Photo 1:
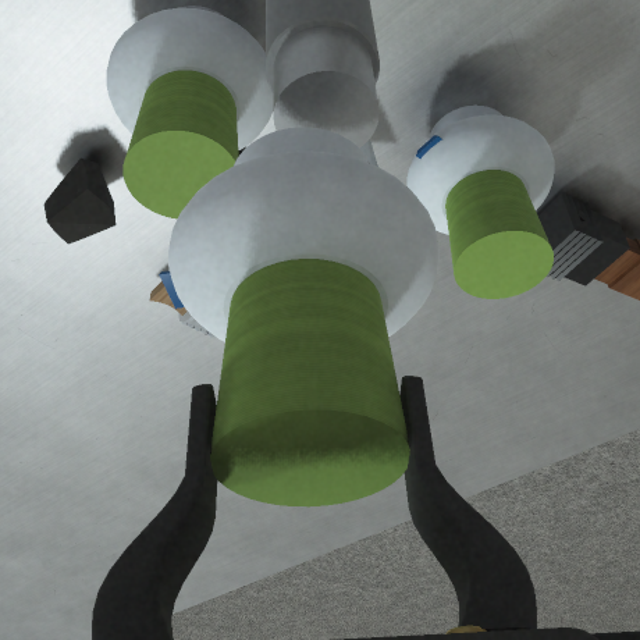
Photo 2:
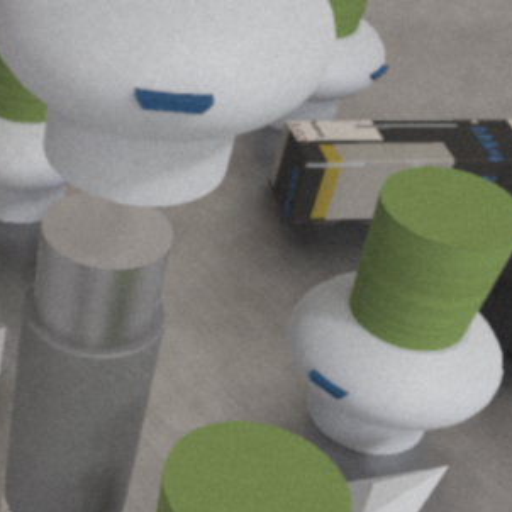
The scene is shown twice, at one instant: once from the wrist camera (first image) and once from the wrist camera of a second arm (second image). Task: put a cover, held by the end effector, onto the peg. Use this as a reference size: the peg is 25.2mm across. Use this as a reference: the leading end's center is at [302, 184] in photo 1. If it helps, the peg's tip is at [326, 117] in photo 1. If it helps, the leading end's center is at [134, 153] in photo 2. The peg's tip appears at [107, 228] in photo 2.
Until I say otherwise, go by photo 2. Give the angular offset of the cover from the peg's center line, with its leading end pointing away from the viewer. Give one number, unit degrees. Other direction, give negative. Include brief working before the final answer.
If it were straight, the cover would be seen about 59° from end-on
It's seen about 58° from end-on
Its rear end leans 59 - 58 = 1° toward the viewer, so its leading end points away from the viewer
So: 1
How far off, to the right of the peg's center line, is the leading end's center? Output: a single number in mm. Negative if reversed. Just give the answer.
2.6
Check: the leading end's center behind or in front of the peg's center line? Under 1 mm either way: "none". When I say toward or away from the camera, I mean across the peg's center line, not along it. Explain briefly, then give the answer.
Photo 2: leading end at [134, 153], peg at [107, 228]
Photo 1: leading end at [302, 184], peg at [326, 117]
Let g be the gap along the axis, d the offset away from photo 2's camera, and s the offset to the right in photo 2
s ≈ 2.6 mm
In photo 2 it looks 13.3 mm out along the axis: 0.82 g + 0.57 d = 13.3
In photo 1 it looks -6.4 mm across the axis (right is positive): 1.0 d - 0.04 s = -6.4
Solving: g = 20.6 mm, d = -6.3 mm
So: in front
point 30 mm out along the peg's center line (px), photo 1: [332, 201]
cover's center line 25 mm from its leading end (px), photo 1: [305, 267]
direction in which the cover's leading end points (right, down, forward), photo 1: [-0.04, -0.76, 0.65]
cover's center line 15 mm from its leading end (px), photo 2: [149, 74]
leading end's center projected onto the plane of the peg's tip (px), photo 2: [117, 250]
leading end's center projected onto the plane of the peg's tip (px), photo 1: [300, 127]
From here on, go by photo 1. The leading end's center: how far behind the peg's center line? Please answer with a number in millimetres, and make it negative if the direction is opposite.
2.6
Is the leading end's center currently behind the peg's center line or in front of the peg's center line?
behind
